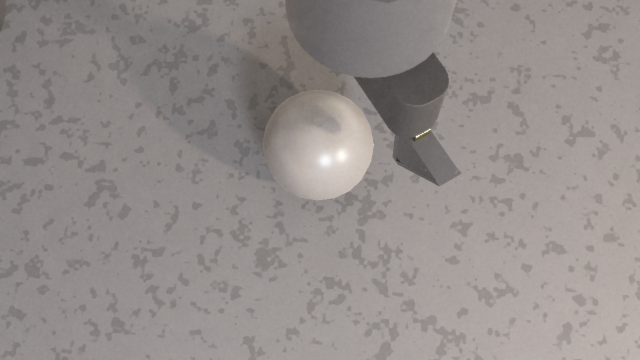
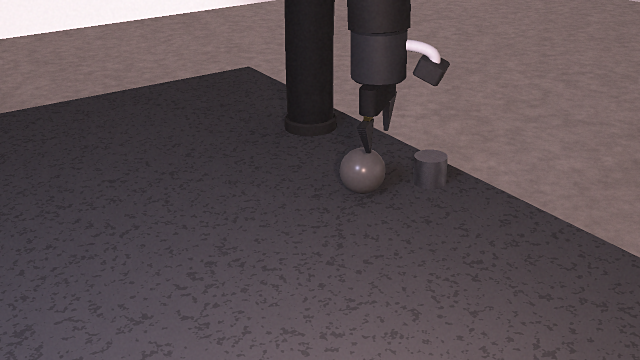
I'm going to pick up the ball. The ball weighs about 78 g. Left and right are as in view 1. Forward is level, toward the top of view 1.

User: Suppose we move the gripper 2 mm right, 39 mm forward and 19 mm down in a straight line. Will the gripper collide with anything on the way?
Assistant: No
